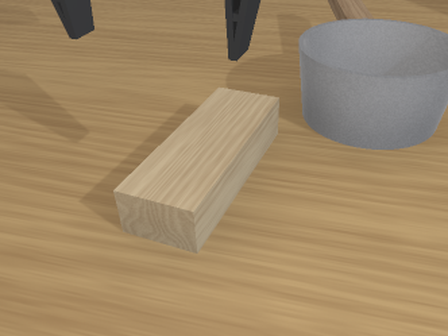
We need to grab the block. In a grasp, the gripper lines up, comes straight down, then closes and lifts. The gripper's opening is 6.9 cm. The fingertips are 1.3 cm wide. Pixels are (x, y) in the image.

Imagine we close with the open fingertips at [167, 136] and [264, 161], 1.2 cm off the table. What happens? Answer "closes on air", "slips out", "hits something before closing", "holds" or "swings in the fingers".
holds
